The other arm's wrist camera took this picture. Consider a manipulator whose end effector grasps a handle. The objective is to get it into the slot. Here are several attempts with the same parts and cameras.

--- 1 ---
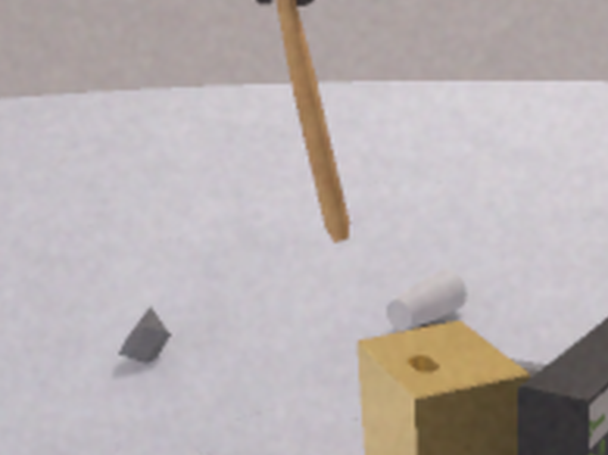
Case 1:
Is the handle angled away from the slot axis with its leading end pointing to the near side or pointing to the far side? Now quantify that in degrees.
near side, 13°
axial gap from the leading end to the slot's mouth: 30.5 mm

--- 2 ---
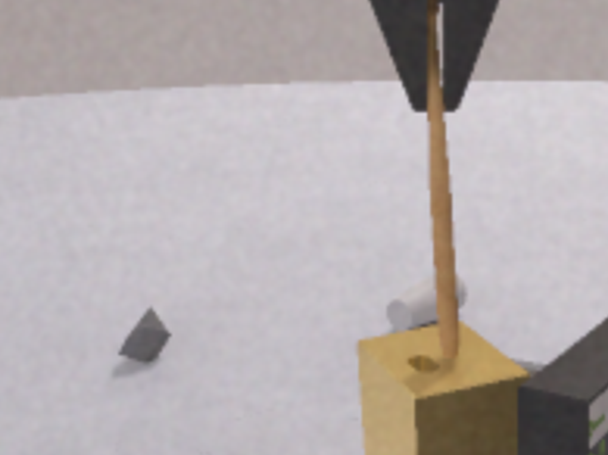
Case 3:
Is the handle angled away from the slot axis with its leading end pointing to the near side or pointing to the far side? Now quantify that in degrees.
near side, 12°
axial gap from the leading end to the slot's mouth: 1.2 mm

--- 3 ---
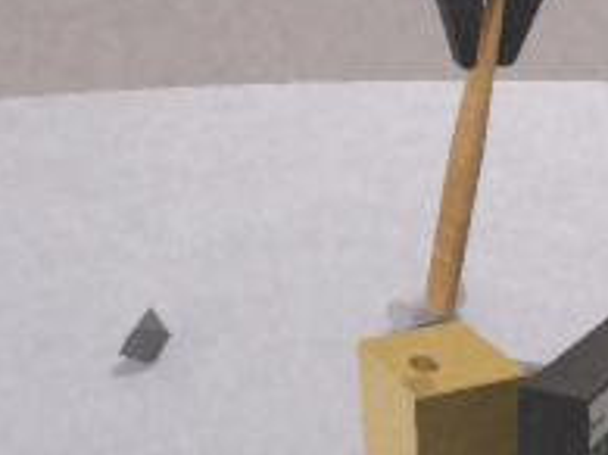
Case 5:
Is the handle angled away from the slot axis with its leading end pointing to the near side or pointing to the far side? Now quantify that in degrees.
far side, 2°
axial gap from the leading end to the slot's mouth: 13.6 mm

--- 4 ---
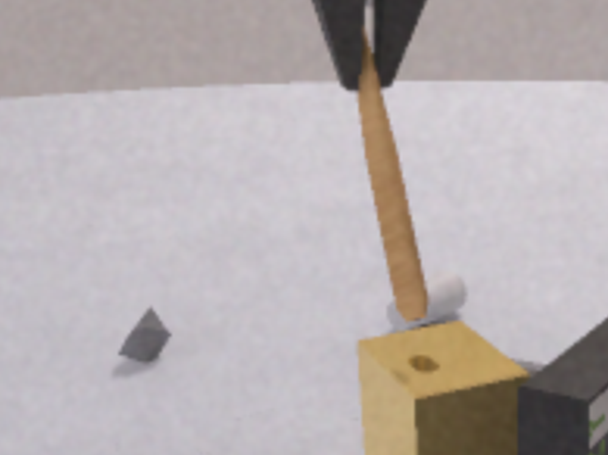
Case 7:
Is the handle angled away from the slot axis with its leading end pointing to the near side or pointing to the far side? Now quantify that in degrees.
near side, 28°
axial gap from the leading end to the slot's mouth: 11.9 mm

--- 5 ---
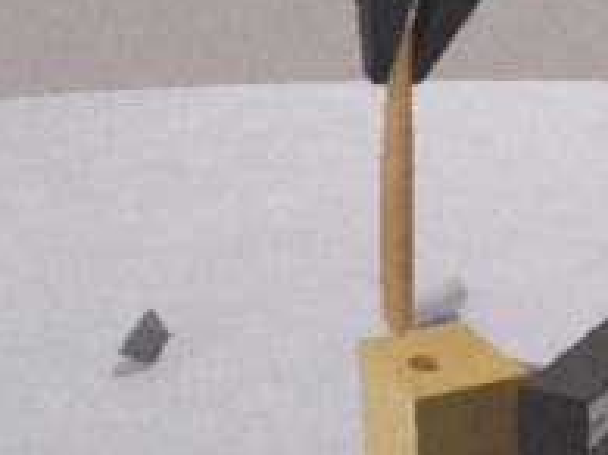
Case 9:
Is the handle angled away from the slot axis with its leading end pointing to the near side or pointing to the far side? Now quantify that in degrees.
far side, 7°
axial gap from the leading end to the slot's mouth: 12.1 mm

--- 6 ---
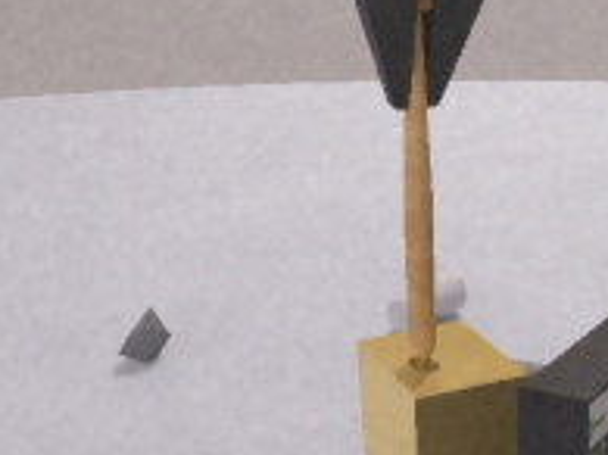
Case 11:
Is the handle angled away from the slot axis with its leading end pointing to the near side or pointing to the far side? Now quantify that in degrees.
0°
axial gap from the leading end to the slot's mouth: 3.0 mm

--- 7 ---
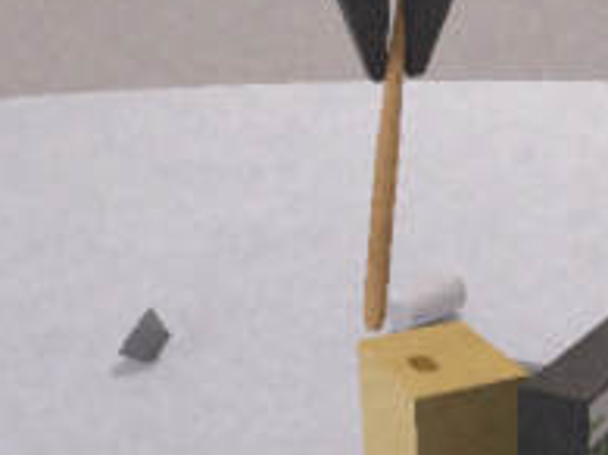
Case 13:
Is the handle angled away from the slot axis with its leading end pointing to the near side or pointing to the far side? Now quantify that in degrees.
near side, 17°
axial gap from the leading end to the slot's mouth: 11.8 mm

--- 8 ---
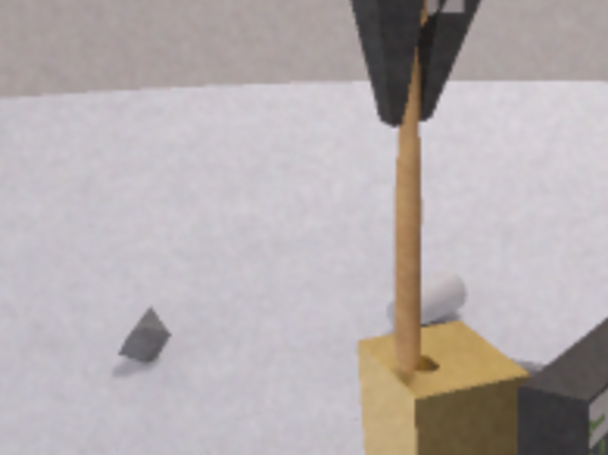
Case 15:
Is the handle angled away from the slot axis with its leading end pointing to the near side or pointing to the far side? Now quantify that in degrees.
far side, 1°
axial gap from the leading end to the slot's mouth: 0.3 mm
